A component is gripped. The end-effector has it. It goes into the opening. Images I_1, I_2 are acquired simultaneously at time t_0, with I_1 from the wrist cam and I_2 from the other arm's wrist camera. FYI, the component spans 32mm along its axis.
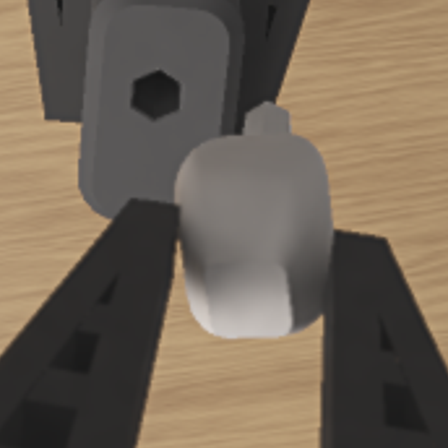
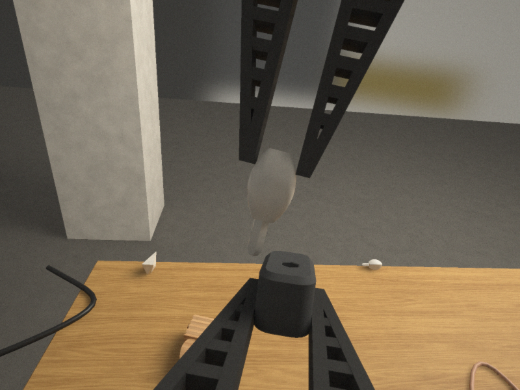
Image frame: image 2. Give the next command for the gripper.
Tilt the component's rear end 8° left, pivoting on its leading end. Roll it 12° clockwise, as seen from its rear end. Shift the component 11.4 mm right and 1.2 mm towards the camera. Then guide it straight in.
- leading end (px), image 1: [270, 115]
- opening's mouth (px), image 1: [157, 95]
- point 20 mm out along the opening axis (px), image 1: [157, 198]
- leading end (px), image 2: [252, 254]
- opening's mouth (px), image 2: [290, 264]
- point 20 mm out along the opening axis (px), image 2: [298, 197]
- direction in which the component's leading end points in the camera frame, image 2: [-0.25, 0.96, 0.09]
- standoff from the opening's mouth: 1.2 mm
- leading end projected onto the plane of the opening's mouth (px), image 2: [252, 258]
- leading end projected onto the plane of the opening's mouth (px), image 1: [269, 109]
